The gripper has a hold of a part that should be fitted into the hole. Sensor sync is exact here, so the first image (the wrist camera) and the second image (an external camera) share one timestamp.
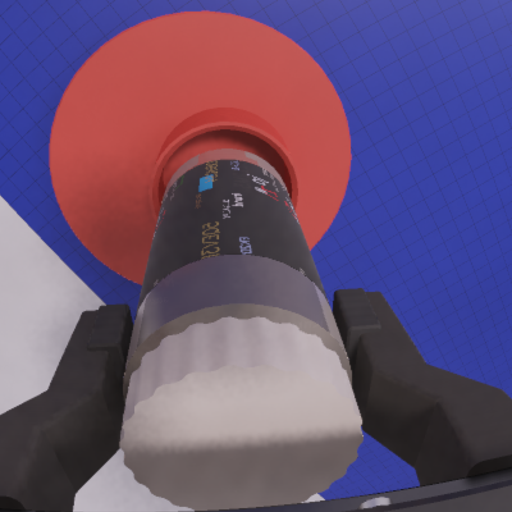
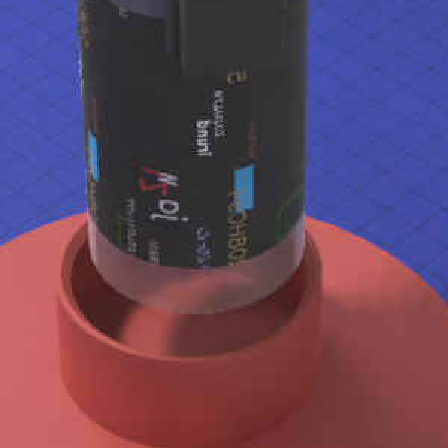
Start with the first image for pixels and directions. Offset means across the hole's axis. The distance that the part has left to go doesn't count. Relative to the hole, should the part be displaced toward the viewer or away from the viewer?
Toward the viewer
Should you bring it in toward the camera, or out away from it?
In toward the camera
